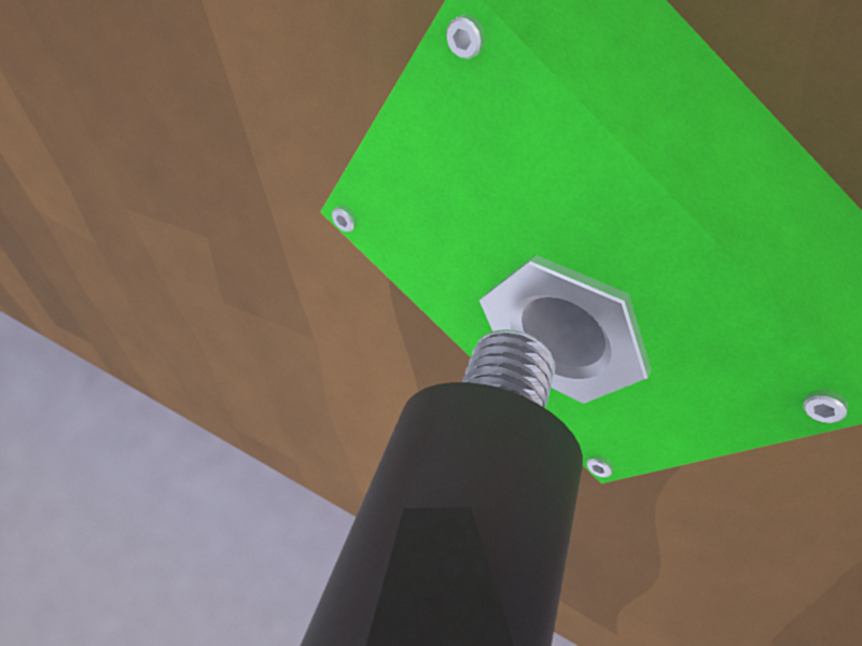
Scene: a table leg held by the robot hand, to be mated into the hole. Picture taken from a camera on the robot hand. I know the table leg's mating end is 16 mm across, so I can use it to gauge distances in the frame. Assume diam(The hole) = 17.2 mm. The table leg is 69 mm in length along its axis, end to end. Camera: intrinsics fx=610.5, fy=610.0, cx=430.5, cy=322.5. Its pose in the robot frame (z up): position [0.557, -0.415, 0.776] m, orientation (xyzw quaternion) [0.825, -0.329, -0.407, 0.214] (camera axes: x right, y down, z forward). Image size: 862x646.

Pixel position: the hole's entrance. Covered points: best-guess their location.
(558, 338)
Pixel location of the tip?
(514, 357)
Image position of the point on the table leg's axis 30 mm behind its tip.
(474, 492)
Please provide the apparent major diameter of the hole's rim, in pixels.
92 px
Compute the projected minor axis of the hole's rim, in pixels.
60 px
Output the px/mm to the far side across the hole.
3.5
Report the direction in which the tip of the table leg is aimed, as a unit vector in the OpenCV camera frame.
[0.31, -0.68, 0.67]
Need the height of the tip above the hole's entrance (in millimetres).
6.0 mm
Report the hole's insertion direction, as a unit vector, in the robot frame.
[0.00, 0.00, -1.00]
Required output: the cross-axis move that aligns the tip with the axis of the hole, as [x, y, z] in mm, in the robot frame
[5.7, -3.3, 0.0]
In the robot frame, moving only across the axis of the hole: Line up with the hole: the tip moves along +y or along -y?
-y
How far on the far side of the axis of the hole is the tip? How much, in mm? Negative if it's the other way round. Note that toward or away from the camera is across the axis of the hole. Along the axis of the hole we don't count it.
+4.4
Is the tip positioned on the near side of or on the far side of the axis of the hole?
Far side
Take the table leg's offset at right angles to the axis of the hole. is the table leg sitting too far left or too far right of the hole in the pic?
too far left
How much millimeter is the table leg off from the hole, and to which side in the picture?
4.9 mm to the left
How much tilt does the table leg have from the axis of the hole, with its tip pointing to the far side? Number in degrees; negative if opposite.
+5
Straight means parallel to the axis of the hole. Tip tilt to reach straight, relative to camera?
5° toward the camera.
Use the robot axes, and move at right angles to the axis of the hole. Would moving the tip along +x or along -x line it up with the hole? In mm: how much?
+x, 5.7 mm
